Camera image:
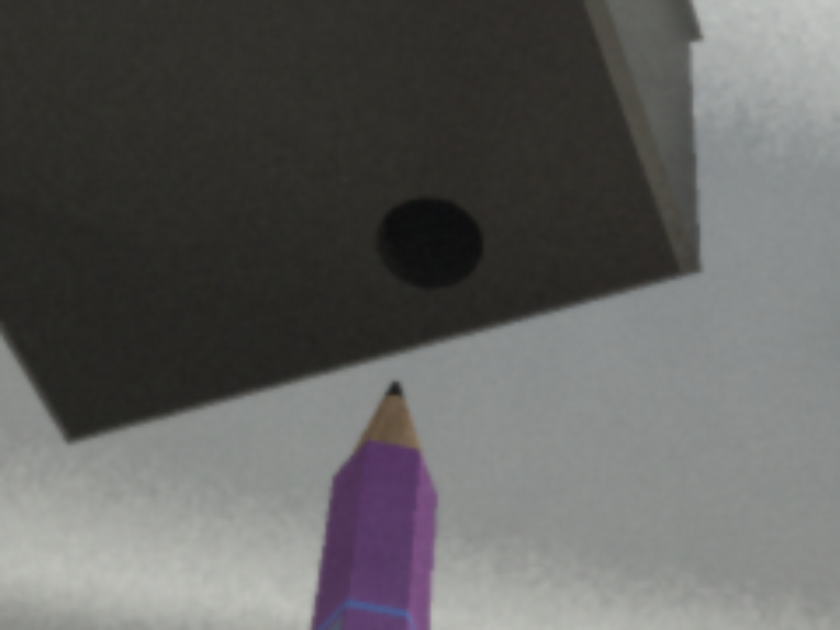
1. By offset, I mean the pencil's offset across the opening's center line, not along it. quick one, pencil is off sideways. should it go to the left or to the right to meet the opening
to the right
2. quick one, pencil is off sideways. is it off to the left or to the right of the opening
to the left
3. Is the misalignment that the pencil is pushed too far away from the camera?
Yes
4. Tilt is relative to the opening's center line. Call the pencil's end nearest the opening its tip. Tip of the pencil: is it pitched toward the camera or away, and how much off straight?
Away, 14°
